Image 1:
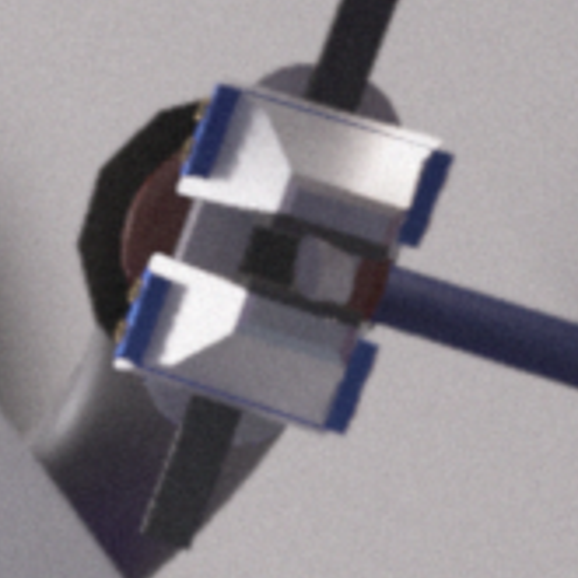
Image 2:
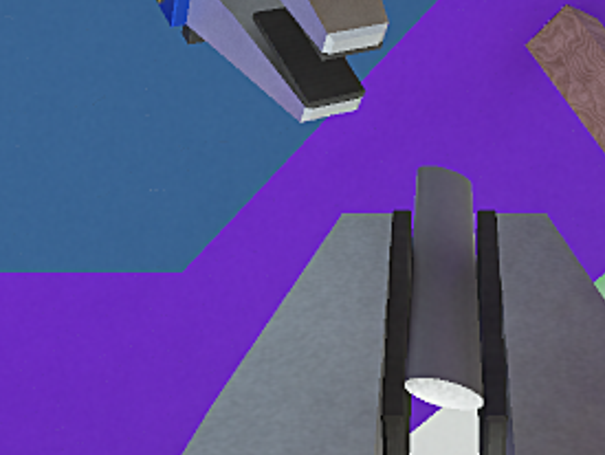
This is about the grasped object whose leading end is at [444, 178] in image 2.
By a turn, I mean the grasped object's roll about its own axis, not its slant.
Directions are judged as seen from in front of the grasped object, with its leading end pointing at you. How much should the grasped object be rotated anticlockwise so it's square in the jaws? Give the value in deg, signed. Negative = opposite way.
-18.7
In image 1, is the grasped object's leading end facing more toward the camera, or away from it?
toward
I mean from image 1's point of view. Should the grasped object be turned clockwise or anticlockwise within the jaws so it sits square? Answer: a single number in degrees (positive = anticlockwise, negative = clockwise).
-18.7
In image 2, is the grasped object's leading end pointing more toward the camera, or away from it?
away
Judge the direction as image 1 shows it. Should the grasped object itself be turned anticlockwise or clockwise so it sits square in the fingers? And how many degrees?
clockwise, 18.7°
